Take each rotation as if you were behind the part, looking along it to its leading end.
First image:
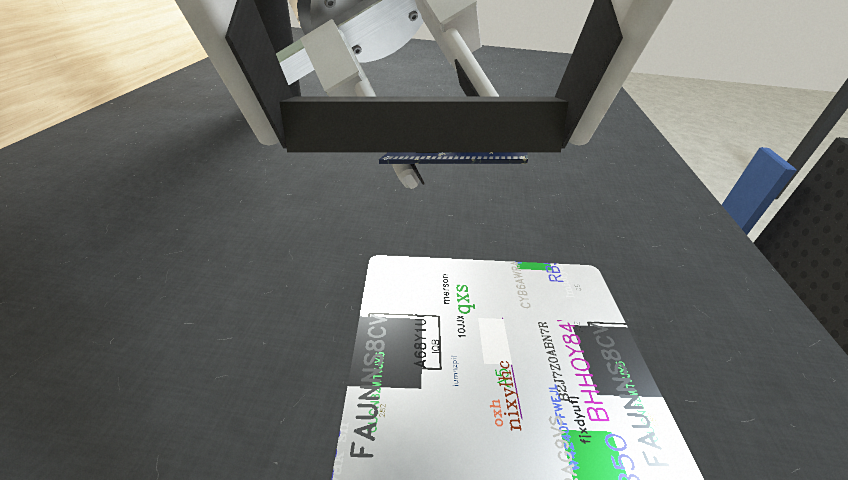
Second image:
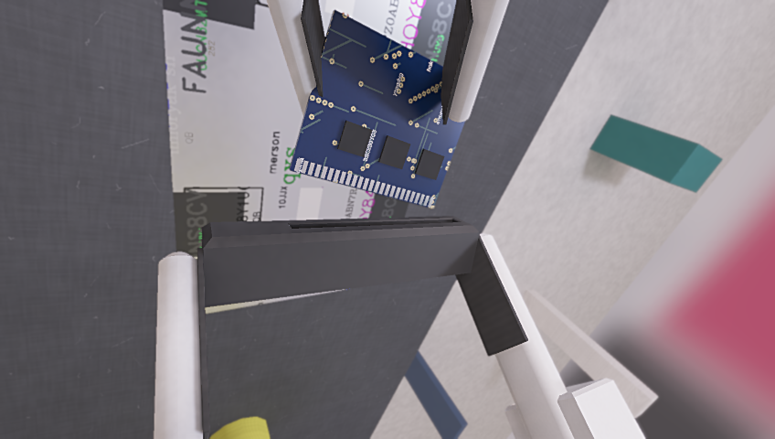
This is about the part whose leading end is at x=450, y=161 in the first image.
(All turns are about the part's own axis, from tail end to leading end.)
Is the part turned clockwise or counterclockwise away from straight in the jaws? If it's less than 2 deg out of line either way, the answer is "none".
counterclockwise
